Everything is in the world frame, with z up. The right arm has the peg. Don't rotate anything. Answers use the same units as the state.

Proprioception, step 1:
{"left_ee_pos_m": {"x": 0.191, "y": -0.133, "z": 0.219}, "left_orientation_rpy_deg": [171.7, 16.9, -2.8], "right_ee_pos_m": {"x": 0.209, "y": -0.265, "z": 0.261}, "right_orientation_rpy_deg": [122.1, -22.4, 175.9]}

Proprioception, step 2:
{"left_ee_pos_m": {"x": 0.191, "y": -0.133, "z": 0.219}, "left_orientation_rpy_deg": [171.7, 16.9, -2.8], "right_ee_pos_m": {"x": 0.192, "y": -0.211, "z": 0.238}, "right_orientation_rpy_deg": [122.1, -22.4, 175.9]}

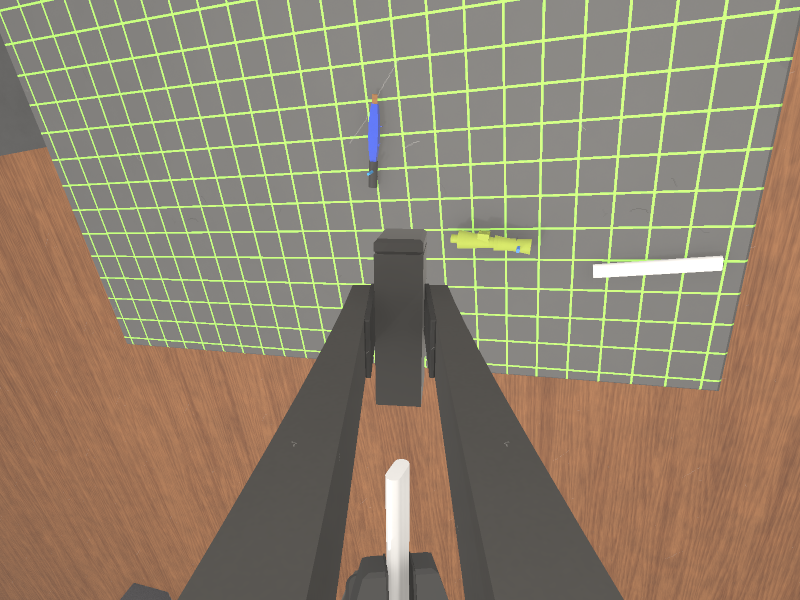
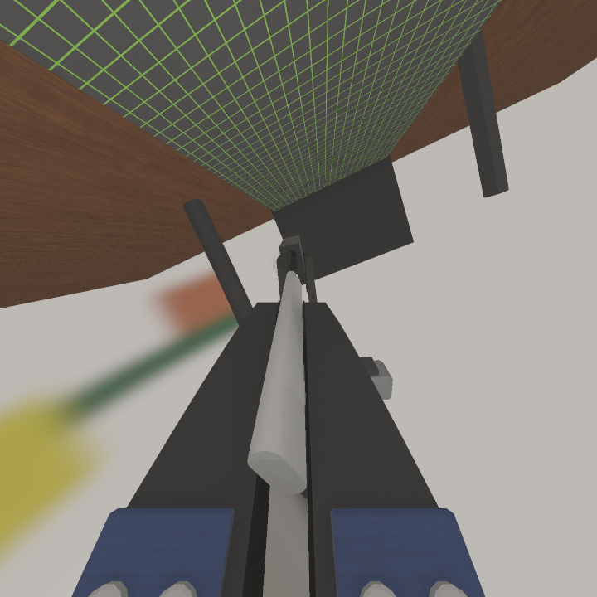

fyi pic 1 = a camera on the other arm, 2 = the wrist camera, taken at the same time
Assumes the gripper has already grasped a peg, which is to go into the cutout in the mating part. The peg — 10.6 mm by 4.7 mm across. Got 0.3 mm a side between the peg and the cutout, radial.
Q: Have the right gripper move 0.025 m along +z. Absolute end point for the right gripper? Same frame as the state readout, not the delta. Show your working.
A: Now at {"x": 0.192, "y": -0.211, "z": 0.238}
Move by {"x": 0.000, "y": 0.000, "z": 0.025}
x: 0.192 + 0.000 = 0.192
y: -0.211 + 0.000 = -0.211
z: 0.238 + 0.025 = 0.263
Answer: {"x": 0.192, "y": -0.211, "z": 0.263}
